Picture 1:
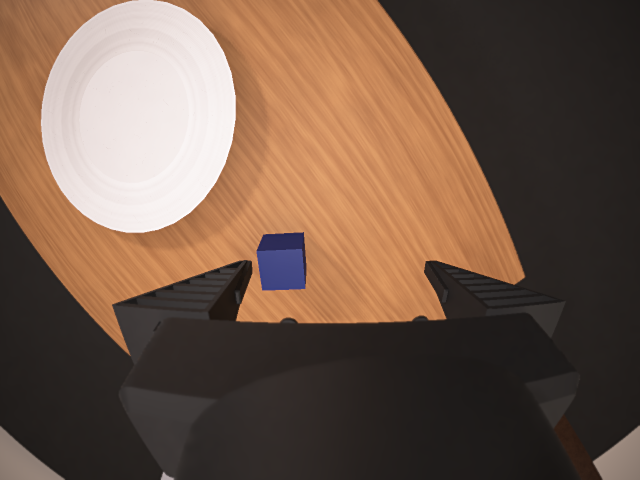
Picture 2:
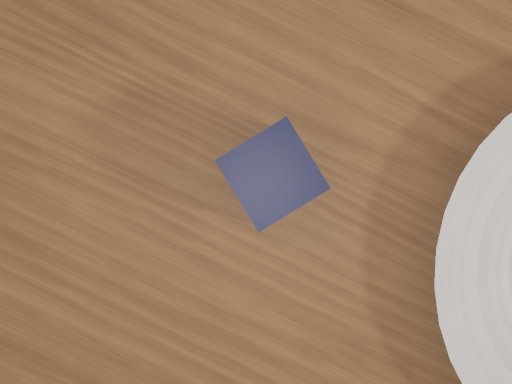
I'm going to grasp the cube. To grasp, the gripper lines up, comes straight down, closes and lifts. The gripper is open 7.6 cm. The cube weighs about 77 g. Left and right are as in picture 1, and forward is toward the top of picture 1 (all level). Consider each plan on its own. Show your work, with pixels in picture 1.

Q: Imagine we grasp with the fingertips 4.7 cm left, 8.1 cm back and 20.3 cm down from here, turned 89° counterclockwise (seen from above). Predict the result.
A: Open fingertips: (285, 278) and (283, 215)
Their height above the table: -0.2 cm
Way in: a finger hits the table at (285, 216).
Answer: A finger hits the table on the way in.

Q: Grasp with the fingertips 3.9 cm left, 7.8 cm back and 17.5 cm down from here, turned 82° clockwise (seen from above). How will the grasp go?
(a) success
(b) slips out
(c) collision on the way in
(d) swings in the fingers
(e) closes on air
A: Open fingertips: (281, 222) and (294, 289)
Their height above the table: 2.6 cm
Way in: clear.
The fingers overlap it by 1.8 cm from their tips.
Width at the pads: 4.4 cm
Once gripped, the pads press on it head-on.
Weight: about 77 g
Center of mass: (283, 260), 0.6 cm horizontally from the middle of where it's gripped
The pads can hold that.
Answer: a

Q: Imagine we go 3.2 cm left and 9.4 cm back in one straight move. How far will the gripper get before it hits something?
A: Path of the gripper's tip: (340, 267) to (280, 406)
Height above the table: 20.1 cm to 20.1 cm
Nothing is in the way.
Answer: All the way
